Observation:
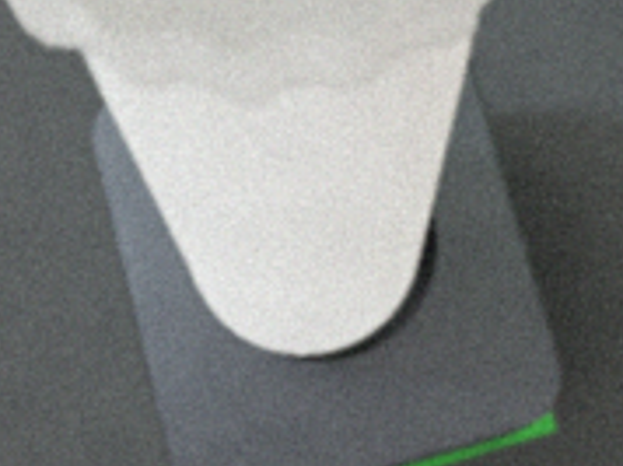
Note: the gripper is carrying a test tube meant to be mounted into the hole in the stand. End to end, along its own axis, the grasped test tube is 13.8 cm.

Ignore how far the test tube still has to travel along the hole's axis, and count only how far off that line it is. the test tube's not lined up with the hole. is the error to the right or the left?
to the left
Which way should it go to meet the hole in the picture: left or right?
Right
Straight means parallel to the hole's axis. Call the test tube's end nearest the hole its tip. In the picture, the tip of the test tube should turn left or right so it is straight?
right
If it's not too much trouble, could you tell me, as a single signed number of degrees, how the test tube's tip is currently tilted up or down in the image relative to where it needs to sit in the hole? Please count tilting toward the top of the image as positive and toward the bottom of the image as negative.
-3°
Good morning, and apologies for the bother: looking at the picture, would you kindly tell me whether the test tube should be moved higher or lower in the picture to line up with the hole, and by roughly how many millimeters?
Higher, by 0.8 mm
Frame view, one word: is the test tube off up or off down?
down
